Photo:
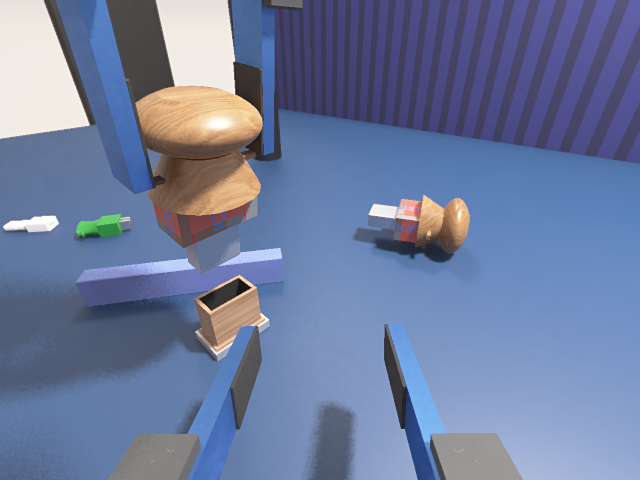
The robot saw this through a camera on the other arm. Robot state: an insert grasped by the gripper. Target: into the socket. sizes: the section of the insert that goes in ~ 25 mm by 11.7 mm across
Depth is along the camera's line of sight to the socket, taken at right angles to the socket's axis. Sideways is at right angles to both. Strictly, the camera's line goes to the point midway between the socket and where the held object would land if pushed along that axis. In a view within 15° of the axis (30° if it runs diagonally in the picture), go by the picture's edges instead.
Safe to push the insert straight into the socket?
No. Tilt the insert's back end 4 degrees left and 8 degrees away from the camera, pivoting on its tip. Turn it 3 degrees clockwise, as seen from its back end. Shift the insert 2 mm right and 6 mm away from the camera. Then guide it straight in.
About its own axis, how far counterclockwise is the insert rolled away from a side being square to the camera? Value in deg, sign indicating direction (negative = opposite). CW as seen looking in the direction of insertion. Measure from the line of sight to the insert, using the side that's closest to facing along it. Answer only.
30
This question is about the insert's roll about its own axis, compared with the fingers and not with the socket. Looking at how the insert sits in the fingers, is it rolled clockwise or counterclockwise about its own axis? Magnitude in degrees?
0 degrees
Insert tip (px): (215, 259)
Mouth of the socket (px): (225, 293)
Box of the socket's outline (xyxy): [198, 277, 252, 311]
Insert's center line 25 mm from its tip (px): (210, 221)
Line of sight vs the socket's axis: 51 degrees
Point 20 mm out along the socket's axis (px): (220, 267)
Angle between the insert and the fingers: 1 degree
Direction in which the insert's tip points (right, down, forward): [-0.11, 0.79, 0.60]
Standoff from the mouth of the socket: 30 mm
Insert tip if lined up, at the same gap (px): (217, 252)
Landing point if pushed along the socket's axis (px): (224, 300)
